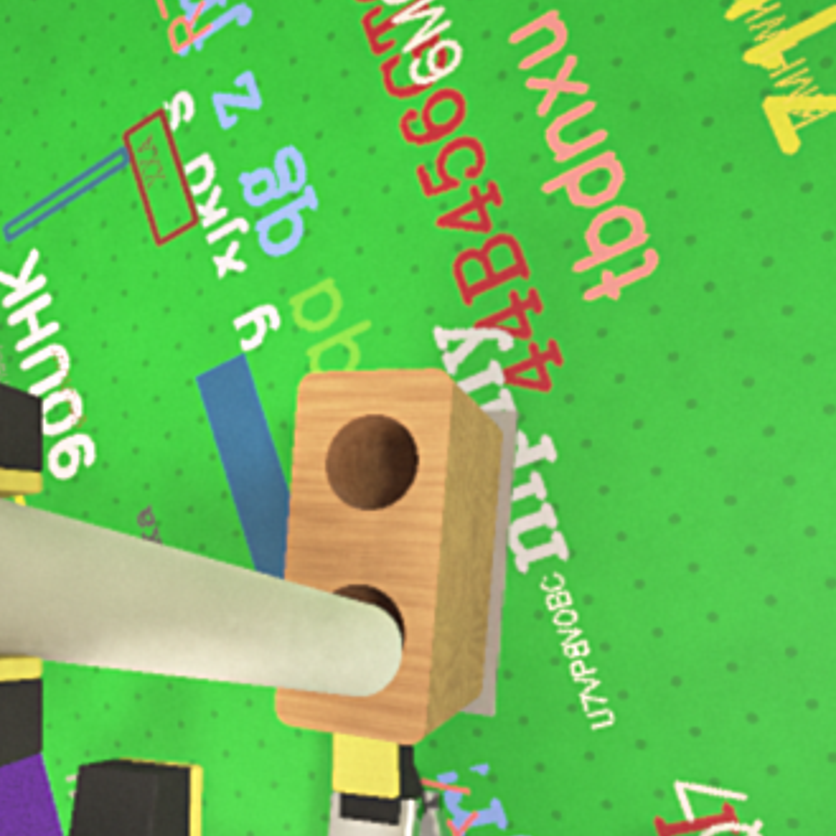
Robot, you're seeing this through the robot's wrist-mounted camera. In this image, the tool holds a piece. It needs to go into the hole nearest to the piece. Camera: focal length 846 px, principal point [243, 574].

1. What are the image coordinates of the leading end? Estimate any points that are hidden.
[362, 650]
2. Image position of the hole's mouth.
[358, 631]
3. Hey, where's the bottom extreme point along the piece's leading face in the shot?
[368, 691]
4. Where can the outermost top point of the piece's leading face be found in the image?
[357, 610]
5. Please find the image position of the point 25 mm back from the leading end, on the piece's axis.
[294, 636]
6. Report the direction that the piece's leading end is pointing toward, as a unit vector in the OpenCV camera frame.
[0.61, 0.17, 0.77]
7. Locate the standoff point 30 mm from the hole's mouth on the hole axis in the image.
[308, 641]
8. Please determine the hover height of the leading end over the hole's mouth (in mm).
6.4 mm
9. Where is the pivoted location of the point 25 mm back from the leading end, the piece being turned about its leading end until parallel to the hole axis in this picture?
[320, 661]
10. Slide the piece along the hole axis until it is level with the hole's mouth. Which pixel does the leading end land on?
[371, 648]
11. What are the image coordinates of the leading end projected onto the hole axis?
[348, 633]
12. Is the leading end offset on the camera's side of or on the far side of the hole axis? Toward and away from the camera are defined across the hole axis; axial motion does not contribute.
Camera's side
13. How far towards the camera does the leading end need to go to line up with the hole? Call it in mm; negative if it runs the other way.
-2.1
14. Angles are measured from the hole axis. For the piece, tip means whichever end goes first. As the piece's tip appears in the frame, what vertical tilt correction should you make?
Tip tilted up
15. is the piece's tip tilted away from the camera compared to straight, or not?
no
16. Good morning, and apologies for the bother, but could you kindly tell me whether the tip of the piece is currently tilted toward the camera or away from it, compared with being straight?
Toward
